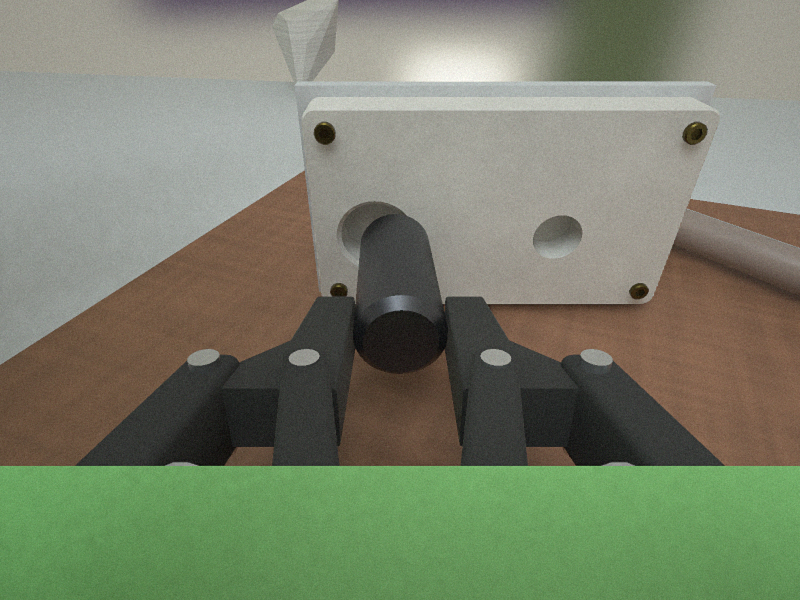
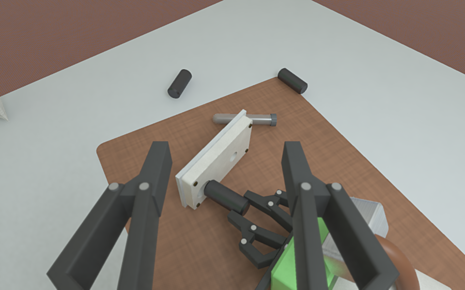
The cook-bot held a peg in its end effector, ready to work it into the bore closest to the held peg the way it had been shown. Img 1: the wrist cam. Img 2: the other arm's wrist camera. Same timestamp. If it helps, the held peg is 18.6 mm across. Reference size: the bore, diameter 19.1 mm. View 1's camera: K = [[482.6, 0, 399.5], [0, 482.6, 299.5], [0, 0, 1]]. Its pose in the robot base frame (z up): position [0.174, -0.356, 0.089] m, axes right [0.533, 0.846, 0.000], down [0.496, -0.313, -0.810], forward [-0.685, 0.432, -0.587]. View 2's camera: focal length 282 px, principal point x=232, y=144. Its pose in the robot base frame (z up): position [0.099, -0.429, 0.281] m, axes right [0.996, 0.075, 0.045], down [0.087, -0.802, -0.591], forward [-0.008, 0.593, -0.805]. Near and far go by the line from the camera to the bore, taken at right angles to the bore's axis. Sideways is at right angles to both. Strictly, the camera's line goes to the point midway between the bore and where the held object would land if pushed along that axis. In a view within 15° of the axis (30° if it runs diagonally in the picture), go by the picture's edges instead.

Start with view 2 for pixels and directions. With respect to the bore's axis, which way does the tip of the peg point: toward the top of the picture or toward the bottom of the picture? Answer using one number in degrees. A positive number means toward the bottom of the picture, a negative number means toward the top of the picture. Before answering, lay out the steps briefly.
Tip at x=208, y=186
30 mm back along its center line: x=232, y=201
If it were straight, that would be at x=231, y=203
The difference has a component of 2.0 px toward the top of the picture
At about 1.03 px/mm, that's 2.0 / 1.03 = 1.9 mm
Its tail end leans asin(1.9 / 30) = 4° that way, so its tip points toward the bottom of the picture
=> +4
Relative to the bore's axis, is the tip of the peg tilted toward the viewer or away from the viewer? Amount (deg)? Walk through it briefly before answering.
If it were straight, the peg would be seen about 72° from end-on
It's seen about 68° from end-on
Its tail end leans 72 - 68 = 4° toward the viewer, so its tip points away from the viewer
=> Away, 4°
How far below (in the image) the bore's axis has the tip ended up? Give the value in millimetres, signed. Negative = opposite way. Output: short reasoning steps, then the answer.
Tip at x=208, y=186, bore at x=204, y=189
Gap along the axis ≈ 0.9 mm
Pushed straight in, it lands at x=207, y=186
Its miss has a component of 4.3 px toward the top of the picture
Scale that way ≈ 1.0 px/mm
Offset = 4.3 / 1.0 = 4.3 mm
=> -4.3
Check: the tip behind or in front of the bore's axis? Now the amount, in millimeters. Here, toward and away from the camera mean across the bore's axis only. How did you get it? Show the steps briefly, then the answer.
View 2: tip at x=208, y=186, bore at x=204, y=189
View 1: tip at x=394, y=243, bore at x=375, y=237
Let g be the gap along the axis, d the offset away from view 2's camera, and s the offset downward in view 2
s ≈ -4.3 mm
In view 2 it looks 1.8 mm out along the axis: 0.95 g + 0.32 d = 1.8
In view 1 it looks 1.2 mm out along the axis: 0.48 g + 0.78 d + 0.4 s = 1.2
Solving: g = 0.8 mm, d = 3.3 mm
=> Behind, 3.3 mm
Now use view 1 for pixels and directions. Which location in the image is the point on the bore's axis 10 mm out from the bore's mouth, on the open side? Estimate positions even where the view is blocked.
x=374, y=256
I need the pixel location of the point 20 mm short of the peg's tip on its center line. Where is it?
x=396, y=278
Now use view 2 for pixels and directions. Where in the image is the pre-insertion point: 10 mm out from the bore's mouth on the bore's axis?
x=211, y=194
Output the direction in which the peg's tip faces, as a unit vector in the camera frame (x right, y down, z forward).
[-0.82, -0.42, 0.38]
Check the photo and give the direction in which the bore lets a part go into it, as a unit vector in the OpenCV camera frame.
[-0.80, -0.50, 0.32]
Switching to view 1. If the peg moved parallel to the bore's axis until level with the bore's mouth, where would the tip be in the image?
x=394, y=242
